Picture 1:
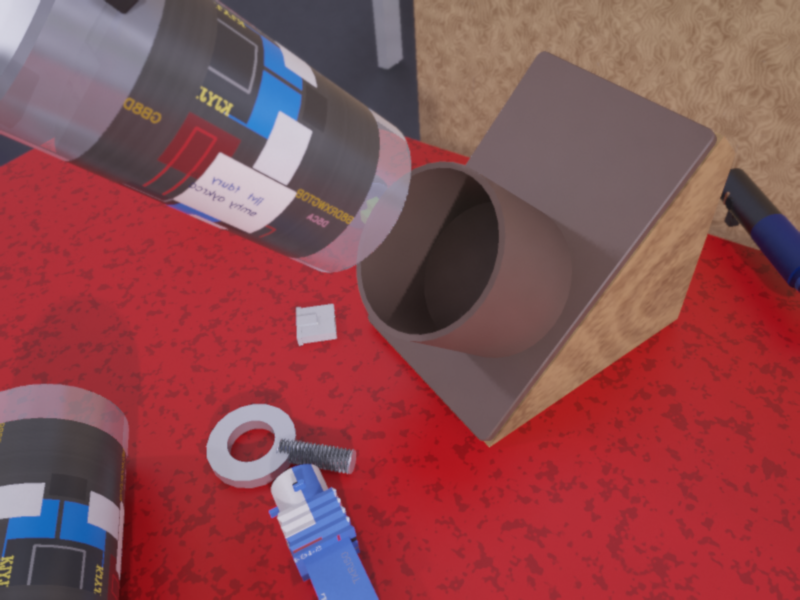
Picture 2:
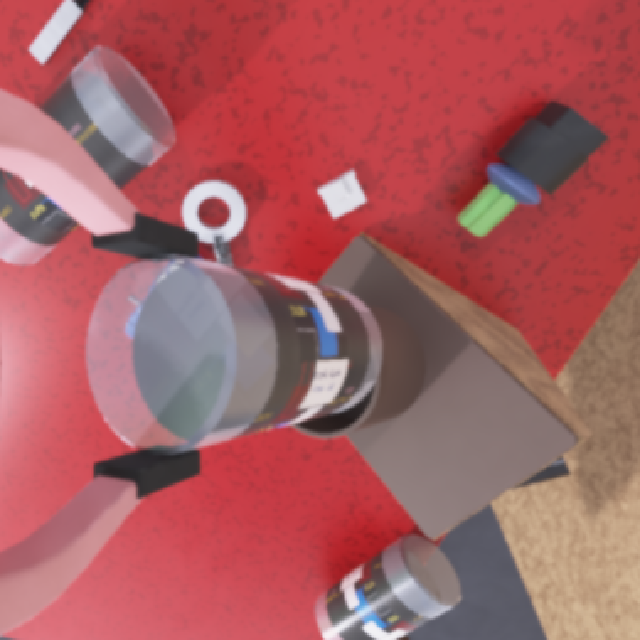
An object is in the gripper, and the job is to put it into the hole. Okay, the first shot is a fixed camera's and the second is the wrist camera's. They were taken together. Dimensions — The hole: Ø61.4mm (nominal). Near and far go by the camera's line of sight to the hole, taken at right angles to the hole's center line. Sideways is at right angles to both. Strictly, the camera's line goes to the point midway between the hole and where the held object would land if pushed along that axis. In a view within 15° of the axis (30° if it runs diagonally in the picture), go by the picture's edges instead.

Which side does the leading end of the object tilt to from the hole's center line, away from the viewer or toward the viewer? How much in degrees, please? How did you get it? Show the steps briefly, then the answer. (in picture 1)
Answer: Leading end at [353, 198]
50 mm back along its center line: [234, 131]
If it were straight, that would be at [237, 147]
The difference has a component of 10.0 px away from the viewer
At about 1.89 px/mm, that's 10.0 / 1.89 = 5.3 mm
Its tail end leans asin(5.3 / 50) = 6° that way, so its leading end points toward the viewer
So: Toward, 6 degrees
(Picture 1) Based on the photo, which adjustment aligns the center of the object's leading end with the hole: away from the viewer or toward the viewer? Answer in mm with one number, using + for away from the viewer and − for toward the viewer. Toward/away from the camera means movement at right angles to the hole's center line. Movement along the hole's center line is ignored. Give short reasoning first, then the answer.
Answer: Picture 1: leading end at [353, 198], hole at [424, 250]
Picture 2: leading end at [319, 349], hole at [316, 371]
Let g be the gap along the axis, d the offset away from picture 1's camera, and s the offset downward in picture 1
s ≈ -7.2 mm
In picture 1 it looks 29.7 mm out along the axis: 0.64 g + 0.77 d + 0.02 s = 29.7
In picture 2 it looks -3.2 mm out along the axis: 0.54 g - 0.57 d + 0.62 s = -3.2
Solving: g = 23.0 mm, d = 19.6 mm
So: -19.6
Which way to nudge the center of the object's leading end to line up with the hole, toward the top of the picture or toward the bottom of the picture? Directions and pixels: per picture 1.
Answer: Down
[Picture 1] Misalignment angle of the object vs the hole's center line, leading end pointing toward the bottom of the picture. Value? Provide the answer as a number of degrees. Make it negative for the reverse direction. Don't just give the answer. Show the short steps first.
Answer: Leading end at [353, 198]
50 mm back along its center line: [234, 131]
If it were straight, that would be at [237, 147]
The difference has a component of 13.8 px toward the top of the picture
At about 3.43 px/mm, that's 13.8 / 3.43 = 4.0 mm
Its tail end leans asin(4.0 / 50) = 5° that way, so its leading end points toward the bottom of the picture
So: +5
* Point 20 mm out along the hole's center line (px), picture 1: [388, 235]
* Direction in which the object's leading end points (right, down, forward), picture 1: [0.66, 0.29, 0.69]
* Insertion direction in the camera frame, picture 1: [0.62, 0.18, 0.76]
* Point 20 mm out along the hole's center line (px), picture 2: [292, 375]
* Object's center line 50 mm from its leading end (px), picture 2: [261, 351]
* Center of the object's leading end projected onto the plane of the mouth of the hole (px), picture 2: [346, 346]
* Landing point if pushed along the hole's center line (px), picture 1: [395, 216]
